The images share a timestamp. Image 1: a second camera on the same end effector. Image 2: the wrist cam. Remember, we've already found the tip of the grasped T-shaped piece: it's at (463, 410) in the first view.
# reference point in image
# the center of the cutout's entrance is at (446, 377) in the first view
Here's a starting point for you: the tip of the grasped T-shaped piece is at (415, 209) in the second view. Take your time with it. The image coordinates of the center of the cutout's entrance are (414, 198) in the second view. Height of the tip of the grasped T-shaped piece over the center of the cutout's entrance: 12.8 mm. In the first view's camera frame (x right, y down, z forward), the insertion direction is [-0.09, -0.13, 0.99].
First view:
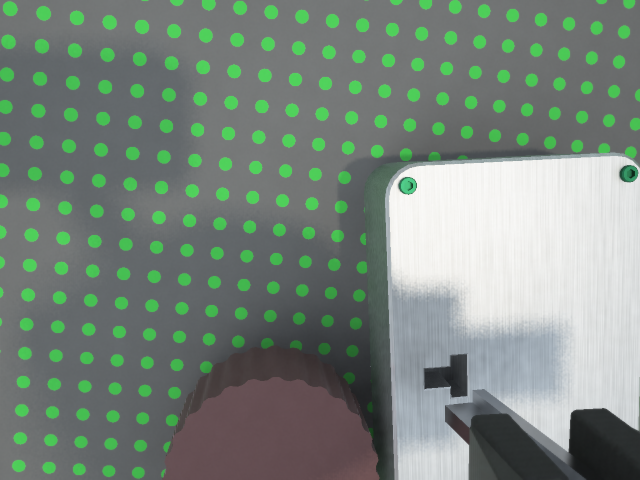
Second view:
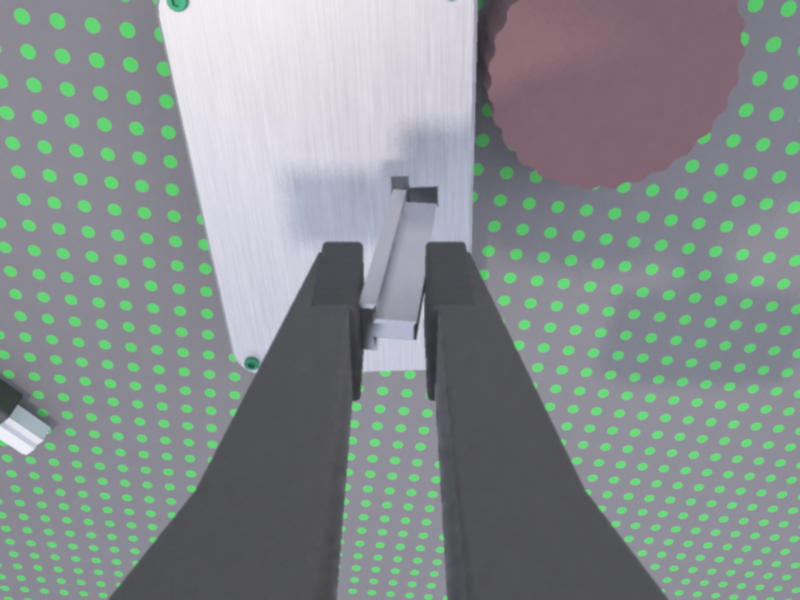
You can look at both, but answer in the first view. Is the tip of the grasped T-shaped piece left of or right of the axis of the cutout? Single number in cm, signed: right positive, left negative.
+0.03
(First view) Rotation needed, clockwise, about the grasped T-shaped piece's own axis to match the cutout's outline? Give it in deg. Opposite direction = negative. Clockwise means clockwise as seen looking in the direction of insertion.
-2
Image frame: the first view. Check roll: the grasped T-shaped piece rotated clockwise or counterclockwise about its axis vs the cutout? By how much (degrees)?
clockwise, 2°
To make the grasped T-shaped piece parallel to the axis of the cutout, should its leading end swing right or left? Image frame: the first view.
right
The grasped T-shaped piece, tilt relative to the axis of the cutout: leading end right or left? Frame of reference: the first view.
left
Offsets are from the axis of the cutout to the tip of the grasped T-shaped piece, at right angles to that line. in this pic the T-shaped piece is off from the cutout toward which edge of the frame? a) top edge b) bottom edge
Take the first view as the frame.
b
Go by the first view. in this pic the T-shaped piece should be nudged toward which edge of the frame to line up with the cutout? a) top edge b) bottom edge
a
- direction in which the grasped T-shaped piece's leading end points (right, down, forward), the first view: [-0.21, -0.12, 0.97]
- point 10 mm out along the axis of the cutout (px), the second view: (415, 216)
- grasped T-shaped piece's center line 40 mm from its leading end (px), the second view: (392, 310)
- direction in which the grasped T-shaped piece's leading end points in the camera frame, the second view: [0.12, -0.56, 0.82]
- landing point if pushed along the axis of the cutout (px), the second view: (414, 186)
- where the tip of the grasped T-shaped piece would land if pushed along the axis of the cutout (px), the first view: (447, 389)
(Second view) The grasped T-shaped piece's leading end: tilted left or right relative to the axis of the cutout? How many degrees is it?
right, 7°
